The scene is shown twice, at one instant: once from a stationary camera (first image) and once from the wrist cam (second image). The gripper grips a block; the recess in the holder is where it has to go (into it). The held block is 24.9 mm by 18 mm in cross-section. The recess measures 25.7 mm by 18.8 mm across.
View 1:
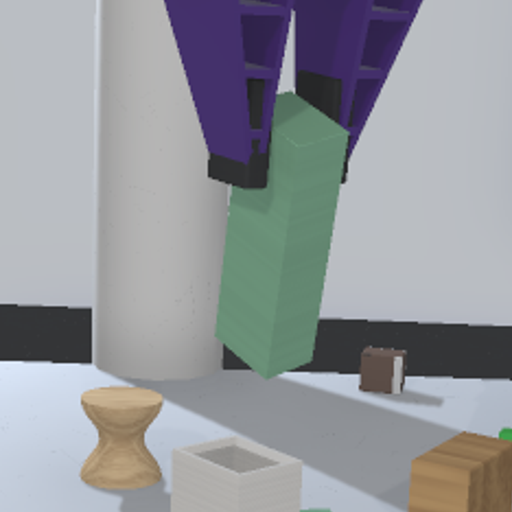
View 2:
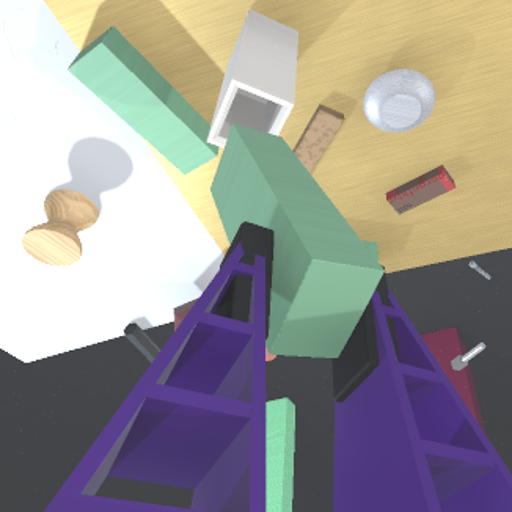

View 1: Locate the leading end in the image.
(263, 349)
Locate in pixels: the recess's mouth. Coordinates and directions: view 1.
(237, 454)
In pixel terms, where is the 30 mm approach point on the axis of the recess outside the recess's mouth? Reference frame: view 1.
(240, 363)
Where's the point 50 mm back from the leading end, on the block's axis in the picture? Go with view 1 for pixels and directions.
(281, 211)
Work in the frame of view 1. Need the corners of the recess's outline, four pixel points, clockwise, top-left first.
(188, 449), (234, 439), (286, 459), (240, 470)
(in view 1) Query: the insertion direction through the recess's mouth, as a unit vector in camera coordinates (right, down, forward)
[-0.08, 0.96, 0.29]
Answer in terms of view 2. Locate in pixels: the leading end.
(245, 163)
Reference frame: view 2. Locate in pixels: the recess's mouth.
(249, 123)
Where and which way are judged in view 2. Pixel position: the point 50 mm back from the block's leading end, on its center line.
(286, 238)
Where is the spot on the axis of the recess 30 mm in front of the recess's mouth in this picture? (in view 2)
(240, 170)
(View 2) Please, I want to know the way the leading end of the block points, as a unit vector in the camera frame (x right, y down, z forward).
[-0.33, -0.47, 0.82]
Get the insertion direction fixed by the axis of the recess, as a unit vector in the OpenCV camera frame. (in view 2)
[0.00, -0.69, 0.72]
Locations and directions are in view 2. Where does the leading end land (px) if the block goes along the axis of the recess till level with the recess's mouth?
(255, 105)
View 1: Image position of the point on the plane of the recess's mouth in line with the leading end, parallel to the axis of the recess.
(258, 461)
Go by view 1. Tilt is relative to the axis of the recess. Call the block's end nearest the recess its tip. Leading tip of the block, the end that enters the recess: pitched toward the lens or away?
Away
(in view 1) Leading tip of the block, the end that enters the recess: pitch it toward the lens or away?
Toward the lens
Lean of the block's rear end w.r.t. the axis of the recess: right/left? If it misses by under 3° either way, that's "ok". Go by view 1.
right
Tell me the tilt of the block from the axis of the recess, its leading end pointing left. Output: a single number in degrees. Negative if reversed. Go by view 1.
4
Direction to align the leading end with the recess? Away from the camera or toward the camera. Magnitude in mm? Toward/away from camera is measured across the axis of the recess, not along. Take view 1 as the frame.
away, 6.5 mm
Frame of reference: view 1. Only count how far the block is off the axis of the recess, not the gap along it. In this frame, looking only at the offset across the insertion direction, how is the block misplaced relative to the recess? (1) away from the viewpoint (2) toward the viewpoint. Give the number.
2
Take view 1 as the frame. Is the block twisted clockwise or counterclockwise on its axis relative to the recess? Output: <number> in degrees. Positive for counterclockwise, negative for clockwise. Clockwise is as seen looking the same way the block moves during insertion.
0
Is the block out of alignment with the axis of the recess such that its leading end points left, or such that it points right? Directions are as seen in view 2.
left
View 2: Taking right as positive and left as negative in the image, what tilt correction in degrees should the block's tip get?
16°
